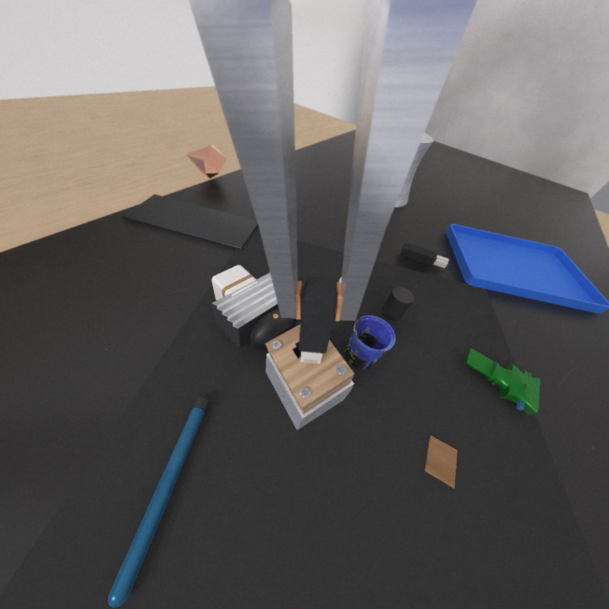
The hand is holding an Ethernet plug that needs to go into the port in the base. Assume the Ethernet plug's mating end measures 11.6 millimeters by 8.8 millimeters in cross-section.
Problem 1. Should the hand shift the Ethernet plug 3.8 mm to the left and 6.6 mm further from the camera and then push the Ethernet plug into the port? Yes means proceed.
No. Swing the Ethernet plug's back end 6 degrees to the left and 11 degrees nearer to the camera, pivoting on its tip. Roll it 36 degrees anticlockwise, as seen from its back end. Then make that move, and slide it straight in.

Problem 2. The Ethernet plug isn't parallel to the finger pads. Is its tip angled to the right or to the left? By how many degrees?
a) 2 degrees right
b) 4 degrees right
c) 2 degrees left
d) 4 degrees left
d

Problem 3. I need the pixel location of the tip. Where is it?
[310, 358]

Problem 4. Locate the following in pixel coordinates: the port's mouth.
[303, 348]

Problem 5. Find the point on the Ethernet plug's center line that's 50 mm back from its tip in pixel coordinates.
[319, 296]

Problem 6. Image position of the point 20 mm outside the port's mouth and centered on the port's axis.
[302, 334]

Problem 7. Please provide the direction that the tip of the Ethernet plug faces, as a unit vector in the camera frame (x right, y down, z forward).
[-0.06, 0.71, 0.71]

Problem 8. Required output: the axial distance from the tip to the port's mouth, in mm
1.3 mm

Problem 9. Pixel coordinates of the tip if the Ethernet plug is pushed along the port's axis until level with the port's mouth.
[310, 359]

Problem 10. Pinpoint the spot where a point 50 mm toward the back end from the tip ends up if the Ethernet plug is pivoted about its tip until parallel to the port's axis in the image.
[309, 313]

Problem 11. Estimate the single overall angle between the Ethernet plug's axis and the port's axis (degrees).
13 degrees
